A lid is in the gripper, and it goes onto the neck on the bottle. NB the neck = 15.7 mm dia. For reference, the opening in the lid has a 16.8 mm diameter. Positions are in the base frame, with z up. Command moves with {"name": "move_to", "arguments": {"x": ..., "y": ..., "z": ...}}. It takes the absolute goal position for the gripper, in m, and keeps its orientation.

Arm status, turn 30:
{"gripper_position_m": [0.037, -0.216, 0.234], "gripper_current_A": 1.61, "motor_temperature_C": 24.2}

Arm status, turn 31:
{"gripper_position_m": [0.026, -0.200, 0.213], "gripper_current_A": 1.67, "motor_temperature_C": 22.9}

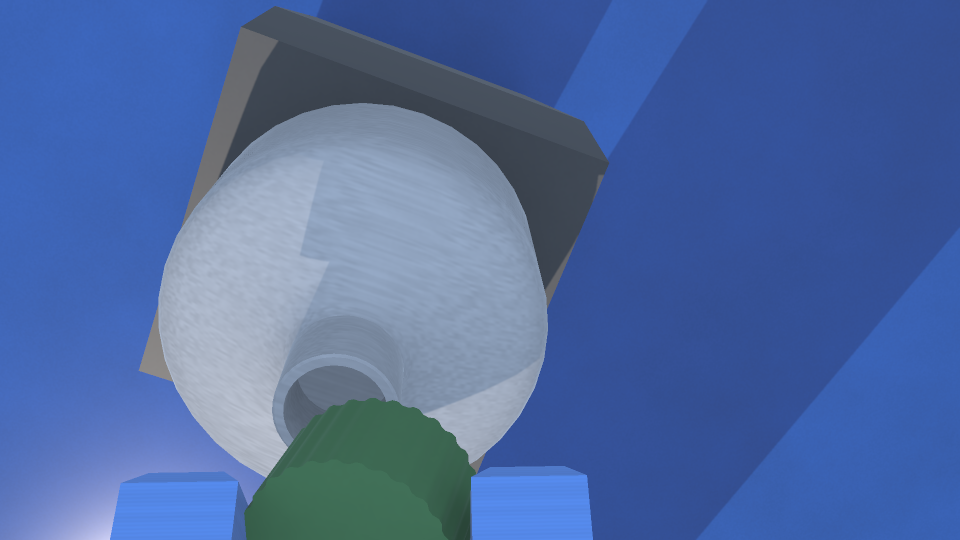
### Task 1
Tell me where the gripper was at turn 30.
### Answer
[0.037, -0.216, 0.234]
